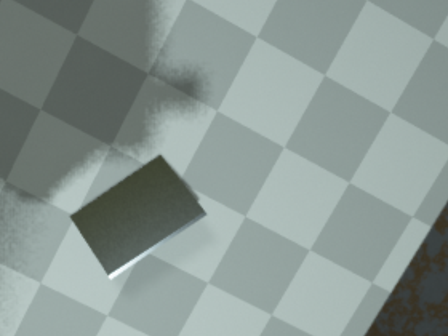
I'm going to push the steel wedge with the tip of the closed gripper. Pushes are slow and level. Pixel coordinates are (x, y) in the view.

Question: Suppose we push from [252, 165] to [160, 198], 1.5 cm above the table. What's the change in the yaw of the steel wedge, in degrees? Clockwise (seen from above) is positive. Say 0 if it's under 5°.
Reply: -6
